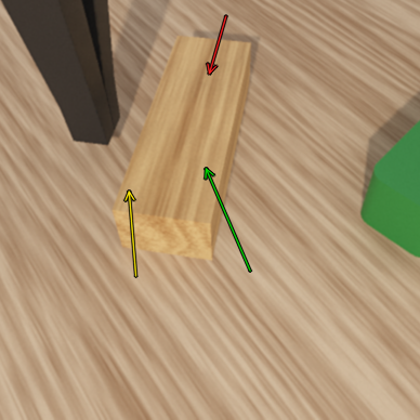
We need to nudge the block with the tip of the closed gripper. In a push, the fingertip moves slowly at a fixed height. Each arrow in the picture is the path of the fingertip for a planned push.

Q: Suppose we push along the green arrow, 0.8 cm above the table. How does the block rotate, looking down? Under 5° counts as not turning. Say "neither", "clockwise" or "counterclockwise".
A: clockwise
